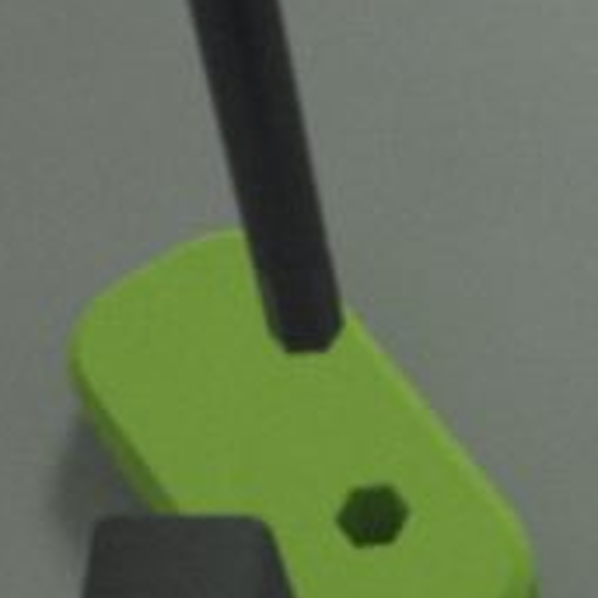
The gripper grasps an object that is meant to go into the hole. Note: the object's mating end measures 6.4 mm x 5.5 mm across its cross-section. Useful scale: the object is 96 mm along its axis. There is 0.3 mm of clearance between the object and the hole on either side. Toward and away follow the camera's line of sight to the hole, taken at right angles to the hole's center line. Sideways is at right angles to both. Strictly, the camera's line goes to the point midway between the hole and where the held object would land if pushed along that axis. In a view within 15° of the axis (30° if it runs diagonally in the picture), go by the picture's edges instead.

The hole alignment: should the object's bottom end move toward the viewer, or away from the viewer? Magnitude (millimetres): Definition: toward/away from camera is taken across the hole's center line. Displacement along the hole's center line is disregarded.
Toward, 2.5 mm
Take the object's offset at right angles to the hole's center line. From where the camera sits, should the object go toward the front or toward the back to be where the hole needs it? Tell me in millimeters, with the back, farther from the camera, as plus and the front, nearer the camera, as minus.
-2.5 mm
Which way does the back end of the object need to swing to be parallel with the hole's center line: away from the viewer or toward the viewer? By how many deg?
Toward, 9 degrees
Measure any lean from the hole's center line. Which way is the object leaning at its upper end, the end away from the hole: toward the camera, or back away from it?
Back away from it
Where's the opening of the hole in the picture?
(371, 516)
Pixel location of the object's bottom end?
(307, 332)
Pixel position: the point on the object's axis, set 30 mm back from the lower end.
(246, 58)
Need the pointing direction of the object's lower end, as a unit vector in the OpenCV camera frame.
[0.00, 0.60, 0.80]
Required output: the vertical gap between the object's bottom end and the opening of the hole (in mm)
29.3 mm
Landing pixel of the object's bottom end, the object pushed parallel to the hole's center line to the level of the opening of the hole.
(365, 494)
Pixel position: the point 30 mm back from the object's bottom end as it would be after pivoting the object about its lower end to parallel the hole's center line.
(228, 110)
